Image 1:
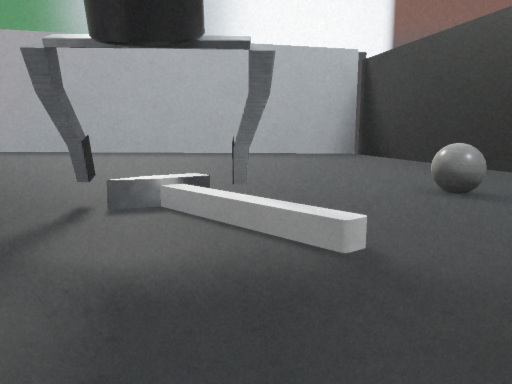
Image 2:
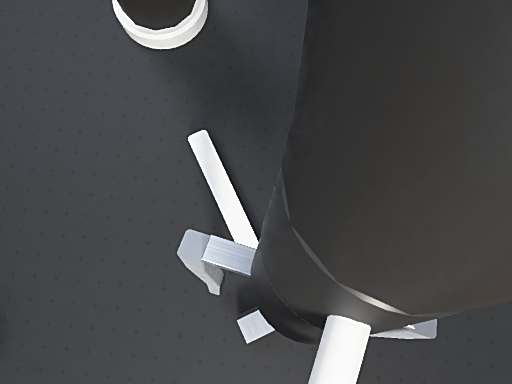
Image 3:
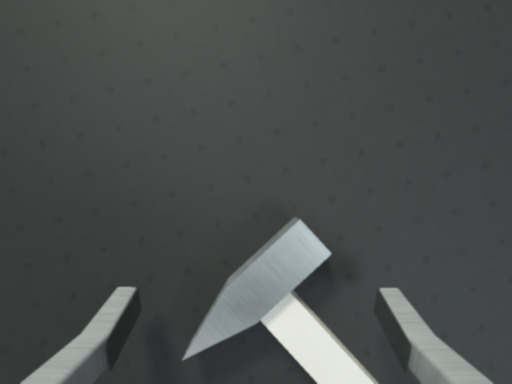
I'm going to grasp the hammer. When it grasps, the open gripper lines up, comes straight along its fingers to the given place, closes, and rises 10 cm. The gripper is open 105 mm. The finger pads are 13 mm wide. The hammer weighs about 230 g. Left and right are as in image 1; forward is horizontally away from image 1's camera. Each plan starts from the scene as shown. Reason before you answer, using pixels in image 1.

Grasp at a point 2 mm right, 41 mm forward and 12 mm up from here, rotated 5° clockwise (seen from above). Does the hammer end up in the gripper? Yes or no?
Open fingertips: (115, 158) and (237, 161)
Their height above the table: 31 mm
Way in: clear.
Between the pads: nothing. They close 24 mm to the side of it.
Answer: No

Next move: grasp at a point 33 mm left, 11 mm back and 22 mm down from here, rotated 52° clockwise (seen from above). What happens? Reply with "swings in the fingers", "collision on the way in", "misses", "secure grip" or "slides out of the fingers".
Open fingertips: (92, 201) and (143, 222)
Their height above the table: -3 mm
Way in: a finger hits the table at (82, 198).
Answer: collision on the way in

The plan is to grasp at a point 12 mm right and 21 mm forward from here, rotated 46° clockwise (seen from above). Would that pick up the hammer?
Open fingertips: (149, 172) and (226, 183)
Their height above the table: 18 mm
Way in: clear.
The fingers overlap it by 5 mm from their tips.
Width at the pads: 20 mm
Once gripped, the pads press on it head-on.
Weight: about 230 g
Center of mass: (175, 191)
The pads can hold that.
Answer: Yes.

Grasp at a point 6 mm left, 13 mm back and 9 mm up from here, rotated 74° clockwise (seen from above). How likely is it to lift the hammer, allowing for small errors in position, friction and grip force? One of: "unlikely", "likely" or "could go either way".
Open fingertips: (148, 164) and (153, 176)
Their height above the table: 27 mm
Way in: clear.
Between the pads: nothing. They close 5 mm short of it.
Answer: unlikely

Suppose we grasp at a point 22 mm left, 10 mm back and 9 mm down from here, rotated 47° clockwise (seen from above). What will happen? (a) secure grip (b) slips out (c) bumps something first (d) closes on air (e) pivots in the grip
Open fingertips: (100, 185) and (168, 201)
Their height above the table: 10 mm
Way in: clear.
The fingers overlap it by 13 mm from their tips.
Width at the pads: 13 mm
Once gripped, the pads press on it about 15° from head-on.
Weight: about 230 g
Center of mass: (175, 191)
The pads can hold that.
Answer: a

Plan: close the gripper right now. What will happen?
Open fingertips: (92, 178) and (233, 180)
Their height above the table: 19 mm
Way in: clear.
The fingers overlap it by 4 mm from their tips.
They meet a corner or a slope.
That's too steep for friction to hold.
Answer: It slips out of the fingers as they lift.
